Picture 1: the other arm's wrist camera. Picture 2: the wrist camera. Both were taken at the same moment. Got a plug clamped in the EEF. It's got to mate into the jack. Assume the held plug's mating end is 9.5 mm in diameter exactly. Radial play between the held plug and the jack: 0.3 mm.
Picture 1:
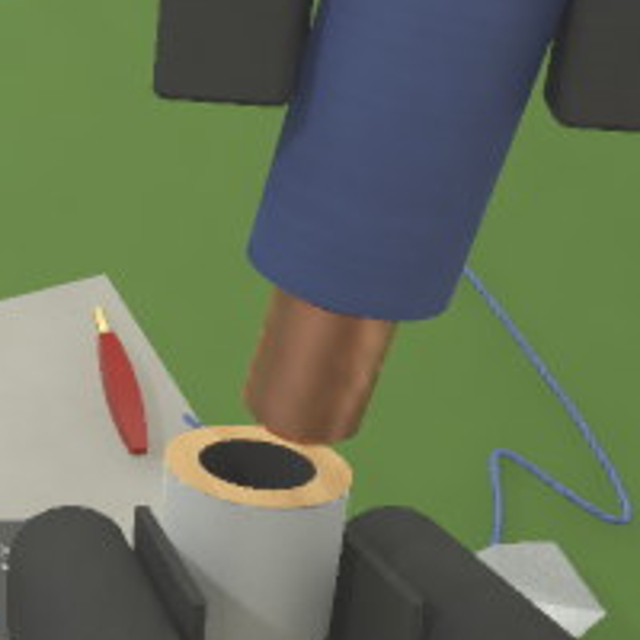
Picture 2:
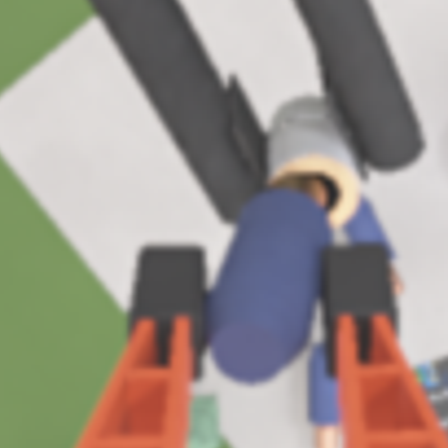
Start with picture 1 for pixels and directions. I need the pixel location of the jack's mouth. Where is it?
(256, 464)
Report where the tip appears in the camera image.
(295, 423)
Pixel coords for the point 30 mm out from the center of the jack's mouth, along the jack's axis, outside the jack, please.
(295, 127)
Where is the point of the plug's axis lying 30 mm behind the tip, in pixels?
(413, 73)
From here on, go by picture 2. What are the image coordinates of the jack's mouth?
(313, 195)
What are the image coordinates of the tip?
(298, 192)
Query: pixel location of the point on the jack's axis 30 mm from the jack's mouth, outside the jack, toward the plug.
(321, 300)
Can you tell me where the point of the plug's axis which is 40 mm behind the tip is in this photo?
(256, 324)
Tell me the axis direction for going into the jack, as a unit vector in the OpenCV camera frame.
[-0.07, -0.50, 0.86]
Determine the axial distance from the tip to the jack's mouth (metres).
0.0065 m
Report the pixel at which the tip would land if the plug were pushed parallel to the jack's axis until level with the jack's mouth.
(297, 172)
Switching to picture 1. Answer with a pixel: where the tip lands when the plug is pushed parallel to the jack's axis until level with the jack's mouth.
(286, 494)
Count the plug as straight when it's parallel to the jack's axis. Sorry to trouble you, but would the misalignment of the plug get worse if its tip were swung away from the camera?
Yes
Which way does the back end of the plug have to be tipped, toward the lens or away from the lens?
Away from the lens
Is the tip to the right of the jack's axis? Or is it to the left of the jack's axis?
right
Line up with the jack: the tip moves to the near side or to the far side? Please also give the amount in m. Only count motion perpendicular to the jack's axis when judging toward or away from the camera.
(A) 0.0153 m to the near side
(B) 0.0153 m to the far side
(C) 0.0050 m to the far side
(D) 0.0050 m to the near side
C
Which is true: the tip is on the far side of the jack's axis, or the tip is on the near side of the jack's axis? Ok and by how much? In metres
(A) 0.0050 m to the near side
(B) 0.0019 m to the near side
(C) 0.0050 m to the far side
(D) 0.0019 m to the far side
A
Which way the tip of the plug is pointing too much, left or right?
It points too much to the left.
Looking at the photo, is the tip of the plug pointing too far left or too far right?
It's pointing too far left.
